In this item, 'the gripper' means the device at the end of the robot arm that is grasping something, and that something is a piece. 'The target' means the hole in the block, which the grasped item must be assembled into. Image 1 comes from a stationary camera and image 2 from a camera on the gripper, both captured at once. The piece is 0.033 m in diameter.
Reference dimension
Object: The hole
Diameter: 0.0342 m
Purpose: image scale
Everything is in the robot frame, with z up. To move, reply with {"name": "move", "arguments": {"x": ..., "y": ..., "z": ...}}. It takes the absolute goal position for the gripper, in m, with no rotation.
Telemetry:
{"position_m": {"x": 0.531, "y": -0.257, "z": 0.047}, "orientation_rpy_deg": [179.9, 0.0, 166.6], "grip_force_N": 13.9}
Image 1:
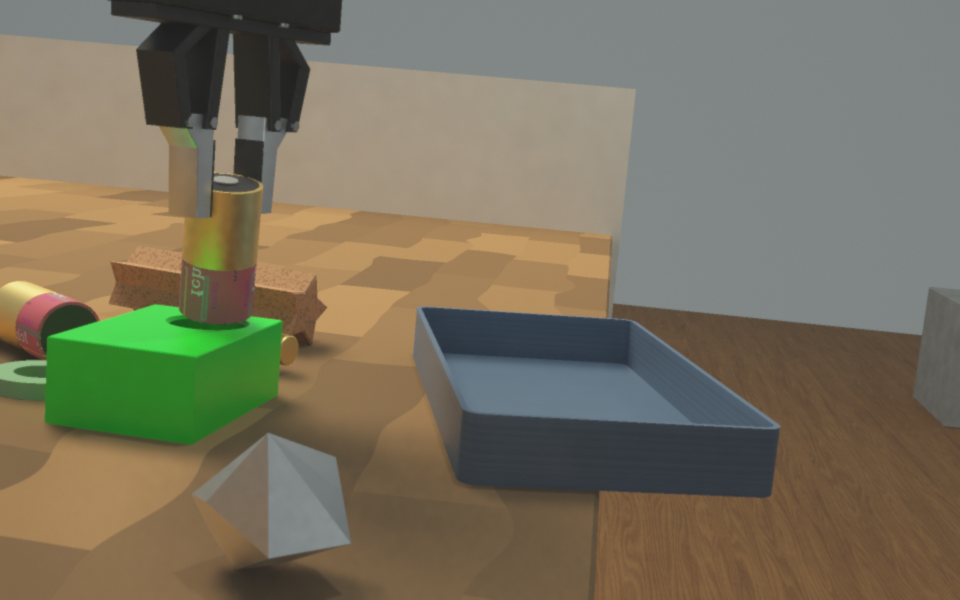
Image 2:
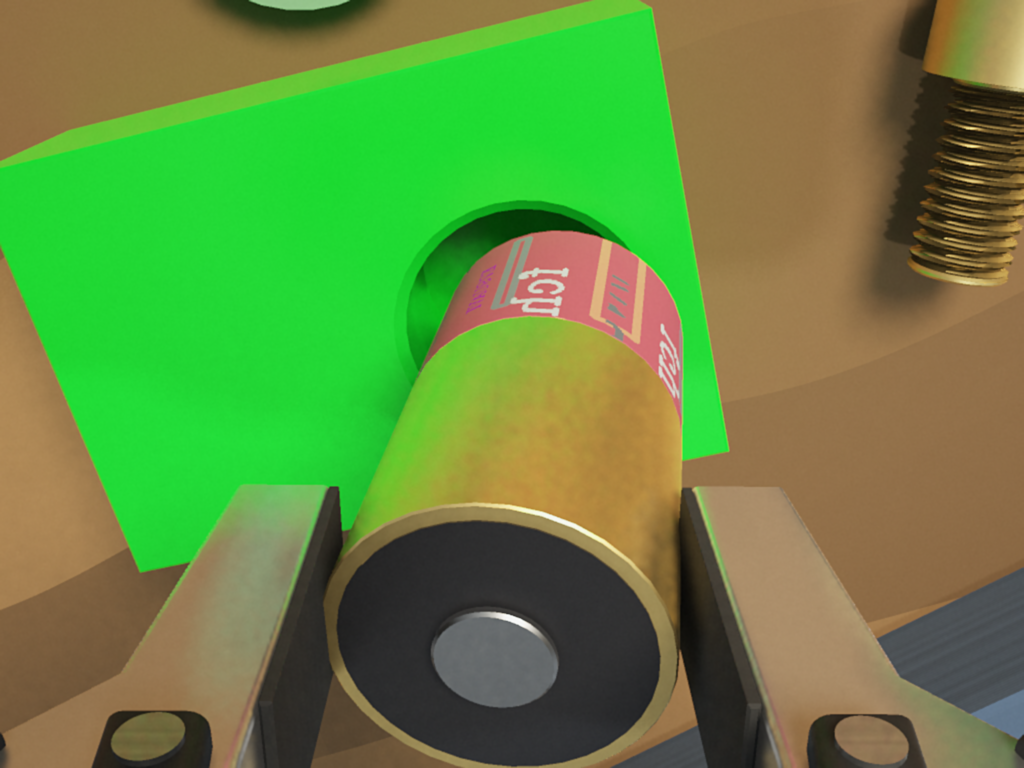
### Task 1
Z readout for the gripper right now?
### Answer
0.047
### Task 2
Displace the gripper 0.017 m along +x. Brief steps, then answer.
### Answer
Now at {"x": 0.531, "y": -0.257, "z": 0.047}
Move by {"x": 0.017, "y": 0.000, "z": 0.000}
x: 0.531 + 0.017 = 0.548
y: -0.257 + 0.000 = -0.257
z: 0.047 + 0.000 = 0.047
=> {"name": "move", "arguments": {"x": 0.548, "y": -0.257, "z": 0.047}}
